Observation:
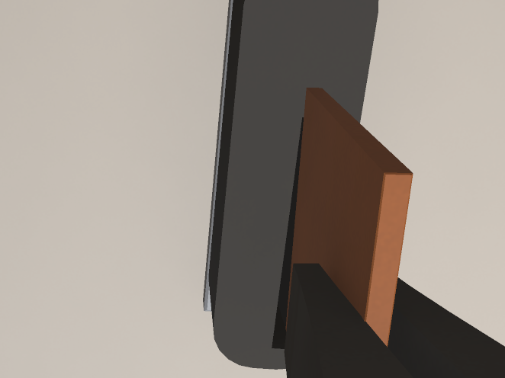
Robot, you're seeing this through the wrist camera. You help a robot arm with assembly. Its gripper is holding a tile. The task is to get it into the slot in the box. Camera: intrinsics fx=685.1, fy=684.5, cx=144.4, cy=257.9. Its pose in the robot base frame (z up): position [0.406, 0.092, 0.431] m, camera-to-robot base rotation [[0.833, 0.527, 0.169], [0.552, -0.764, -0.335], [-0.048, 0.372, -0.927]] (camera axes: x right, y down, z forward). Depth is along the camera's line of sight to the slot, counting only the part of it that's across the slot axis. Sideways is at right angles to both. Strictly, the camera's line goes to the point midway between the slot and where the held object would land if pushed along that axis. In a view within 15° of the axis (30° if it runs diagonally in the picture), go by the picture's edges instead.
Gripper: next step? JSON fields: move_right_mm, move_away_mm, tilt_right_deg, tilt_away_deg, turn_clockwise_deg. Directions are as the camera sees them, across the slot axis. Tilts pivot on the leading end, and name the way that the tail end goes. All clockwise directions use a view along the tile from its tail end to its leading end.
{"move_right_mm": -4.0, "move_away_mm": 8.4, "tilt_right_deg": 2, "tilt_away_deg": 2, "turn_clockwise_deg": 3}
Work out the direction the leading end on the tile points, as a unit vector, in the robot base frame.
[0.05, 0.02, -1.00]
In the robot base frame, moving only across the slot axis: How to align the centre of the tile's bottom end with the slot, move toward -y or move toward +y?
-y
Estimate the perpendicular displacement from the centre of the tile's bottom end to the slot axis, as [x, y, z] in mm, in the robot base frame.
[5.6, -7.5, 0.0]
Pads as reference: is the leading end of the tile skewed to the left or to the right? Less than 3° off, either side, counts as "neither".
Right
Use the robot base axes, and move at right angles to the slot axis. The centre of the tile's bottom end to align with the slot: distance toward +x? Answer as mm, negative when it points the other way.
5.6
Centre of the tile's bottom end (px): (302, 216)
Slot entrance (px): (296, 241)
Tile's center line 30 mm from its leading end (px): (318, 259)
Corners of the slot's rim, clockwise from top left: (302, 117), (325, 118), (292, 349), (271, 348)
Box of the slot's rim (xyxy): [271, 117, 325, 349]
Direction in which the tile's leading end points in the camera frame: [0.10, -0.36, 0.93]
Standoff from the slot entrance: 7.1 mm
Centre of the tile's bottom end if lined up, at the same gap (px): (301, 250)
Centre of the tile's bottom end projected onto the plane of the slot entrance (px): (297, 207)
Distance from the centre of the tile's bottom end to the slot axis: 9.4 mm
